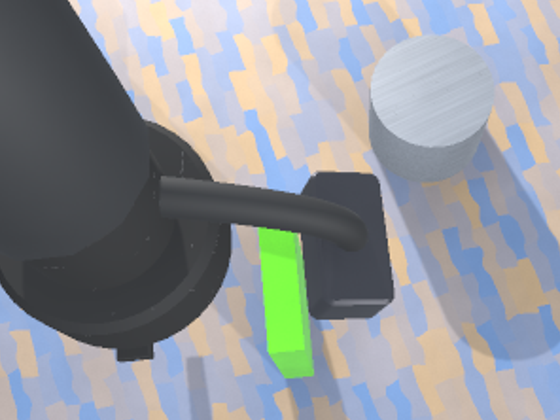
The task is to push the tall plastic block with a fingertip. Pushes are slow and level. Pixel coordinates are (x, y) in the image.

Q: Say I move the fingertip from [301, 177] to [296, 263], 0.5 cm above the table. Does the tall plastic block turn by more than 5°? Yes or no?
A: No
